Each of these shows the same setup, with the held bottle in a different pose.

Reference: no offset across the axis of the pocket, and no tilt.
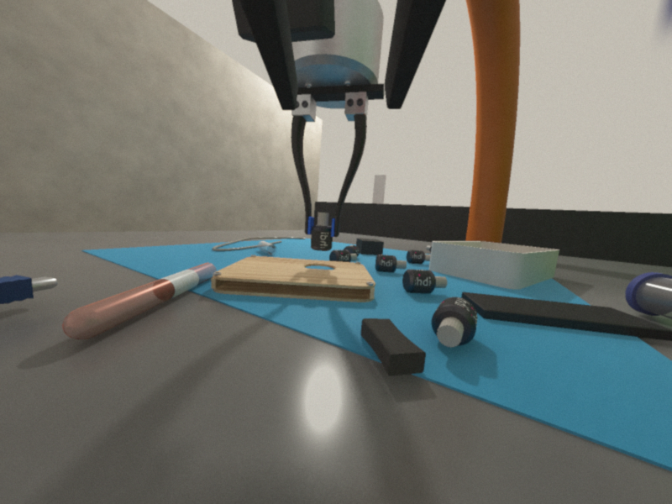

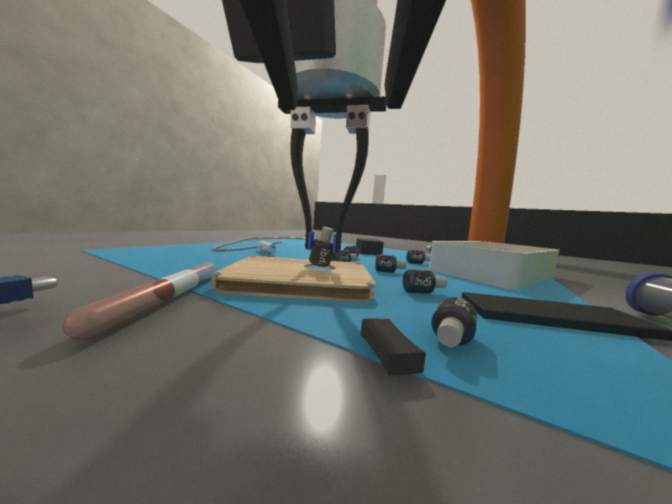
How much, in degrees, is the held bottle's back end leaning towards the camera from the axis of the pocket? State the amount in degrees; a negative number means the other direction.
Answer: 4
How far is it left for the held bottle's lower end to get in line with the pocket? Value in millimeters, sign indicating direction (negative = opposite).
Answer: -1.3
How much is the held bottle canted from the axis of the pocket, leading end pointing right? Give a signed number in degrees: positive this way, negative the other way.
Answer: -11
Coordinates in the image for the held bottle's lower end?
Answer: (318, 264)
